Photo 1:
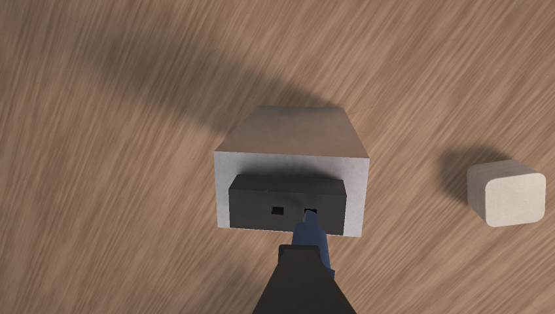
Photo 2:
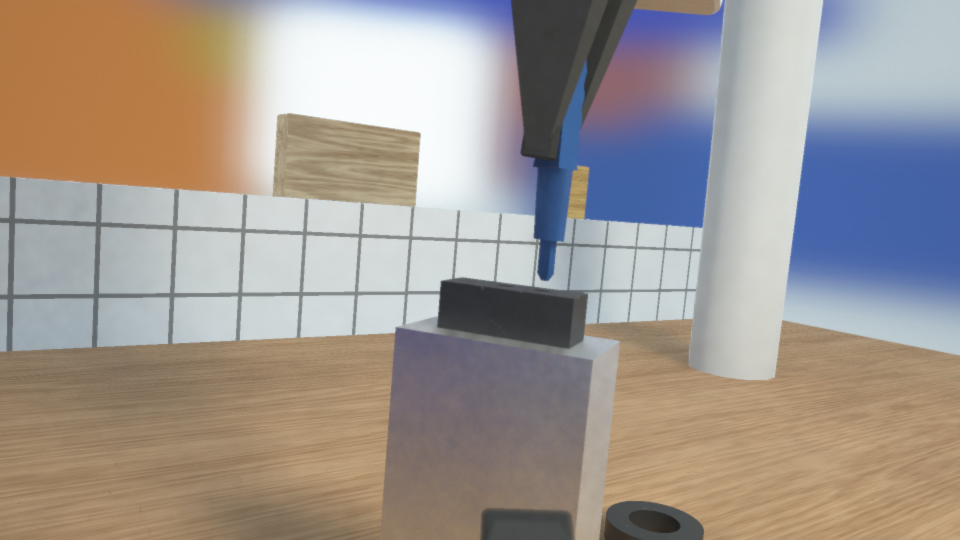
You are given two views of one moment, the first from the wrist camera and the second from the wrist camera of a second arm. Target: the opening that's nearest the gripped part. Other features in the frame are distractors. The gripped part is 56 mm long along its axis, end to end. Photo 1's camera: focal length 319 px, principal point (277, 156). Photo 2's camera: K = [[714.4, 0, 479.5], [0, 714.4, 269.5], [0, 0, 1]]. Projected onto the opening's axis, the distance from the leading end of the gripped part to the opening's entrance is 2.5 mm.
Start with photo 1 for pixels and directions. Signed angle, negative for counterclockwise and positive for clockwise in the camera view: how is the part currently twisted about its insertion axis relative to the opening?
19°
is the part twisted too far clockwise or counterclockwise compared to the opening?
clockwise
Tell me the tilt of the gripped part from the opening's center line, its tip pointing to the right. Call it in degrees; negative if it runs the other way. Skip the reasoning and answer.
0
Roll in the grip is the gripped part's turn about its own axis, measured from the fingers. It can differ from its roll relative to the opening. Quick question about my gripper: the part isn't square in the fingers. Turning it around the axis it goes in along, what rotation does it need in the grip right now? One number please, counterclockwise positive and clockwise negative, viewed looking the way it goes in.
19°
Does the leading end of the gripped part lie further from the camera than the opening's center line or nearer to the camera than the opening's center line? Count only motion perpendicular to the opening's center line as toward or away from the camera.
nearer
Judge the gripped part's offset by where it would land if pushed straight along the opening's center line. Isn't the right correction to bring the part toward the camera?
No
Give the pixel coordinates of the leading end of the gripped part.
(310, 212)
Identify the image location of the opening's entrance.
(310, 212)
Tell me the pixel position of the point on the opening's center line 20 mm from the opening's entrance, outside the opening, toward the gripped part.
(310, 251)
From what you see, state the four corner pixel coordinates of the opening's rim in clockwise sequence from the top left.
(304, 208), (317, 209), (316, 217), (304, 216)
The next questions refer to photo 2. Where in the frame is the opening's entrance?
(542, 290)
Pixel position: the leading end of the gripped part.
(544, 280)
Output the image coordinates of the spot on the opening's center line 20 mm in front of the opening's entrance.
(549, 212)
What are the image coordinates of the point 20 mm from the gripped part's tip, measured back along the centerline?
(551, 202)
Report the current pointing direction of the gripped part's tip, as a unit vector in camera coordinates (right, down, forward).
[-0.08, 0.99, 0.10]
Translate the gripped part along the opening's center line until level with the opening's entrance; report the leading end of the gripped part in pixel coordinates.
(543, 290)
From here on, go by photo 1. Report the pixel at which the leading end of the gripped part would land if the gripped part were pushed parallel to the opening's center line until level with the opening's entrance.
(310, 208)
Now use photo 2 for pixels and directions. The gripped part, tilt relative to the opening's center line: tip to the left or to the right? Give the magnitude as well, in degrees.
0°
